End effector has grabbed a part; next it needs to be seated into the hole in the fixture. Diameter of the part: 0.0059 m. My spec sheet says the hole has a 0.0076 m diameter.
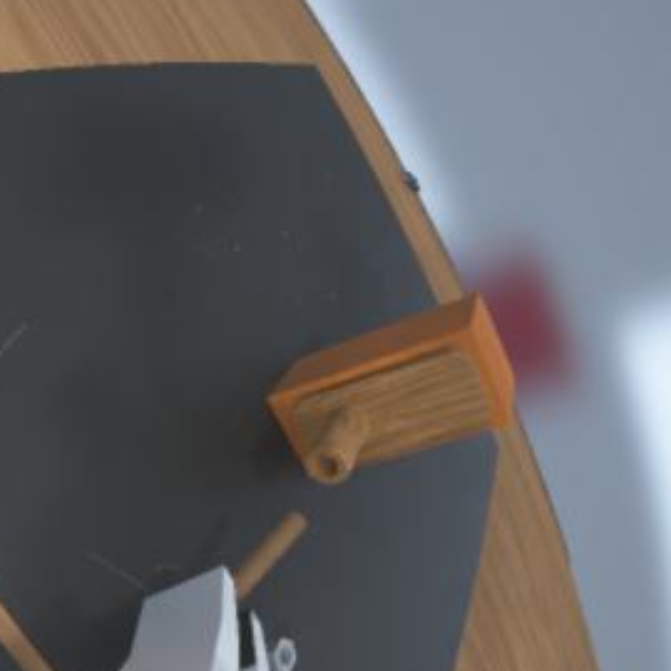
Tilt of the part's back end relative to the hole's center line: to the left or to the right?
Left
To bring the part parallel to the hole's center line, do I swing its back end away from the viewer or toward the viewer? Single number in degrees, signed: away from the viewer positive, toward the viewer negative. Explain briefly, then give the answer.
If it were straight, the part would be seen about 44° from end-on
It's seen about 67° from end-on
Its back end leans 67 - 44 = 23° away from the viewer, so its tip points toward the viewer
Answer: -23
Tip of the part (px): (297, 519)
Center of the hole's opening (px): (325, 466)
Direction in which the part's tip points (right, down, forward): [0.67, -0.59, 0.46]
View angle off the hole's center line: 39°
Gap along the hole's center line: 24.4 mm
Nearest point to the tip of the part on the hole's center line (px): (295, 519)
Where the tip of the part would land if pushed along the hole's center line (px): (327, 465)
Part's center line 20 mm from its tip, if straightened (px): (267, 571)
